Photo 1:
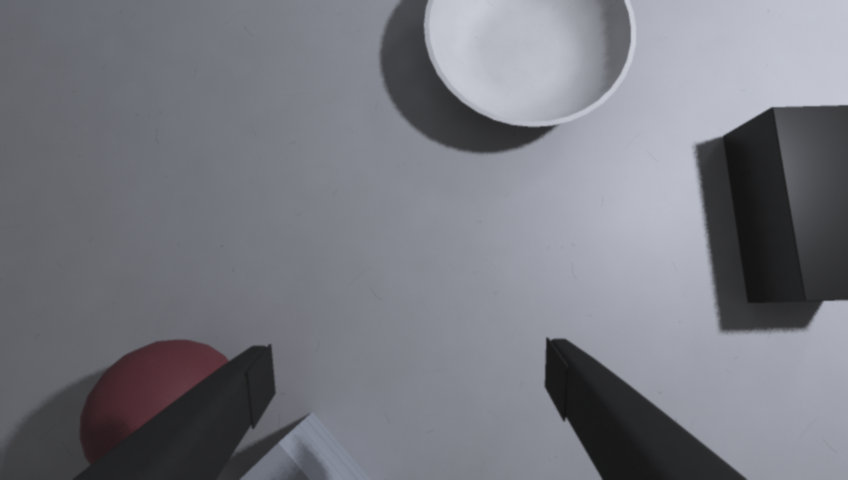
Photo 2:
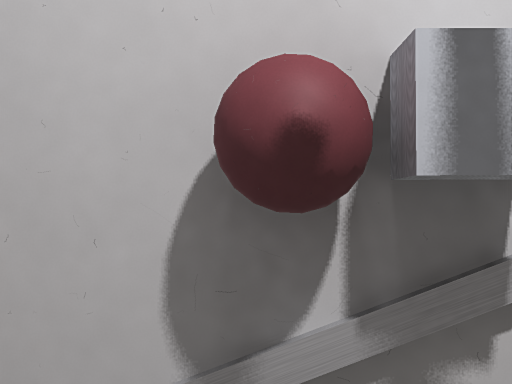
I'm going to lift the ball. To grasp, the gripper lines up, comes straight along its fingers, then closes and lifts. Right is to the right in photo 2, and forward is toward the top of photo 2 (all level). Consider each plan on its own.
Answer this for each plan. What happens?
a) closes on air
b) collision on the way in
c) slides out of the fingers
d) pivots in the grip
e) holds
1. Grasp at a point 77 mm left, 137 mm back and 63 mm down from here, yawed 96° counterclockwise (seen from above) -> c
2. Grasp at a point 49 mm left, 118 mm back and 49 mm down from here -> a
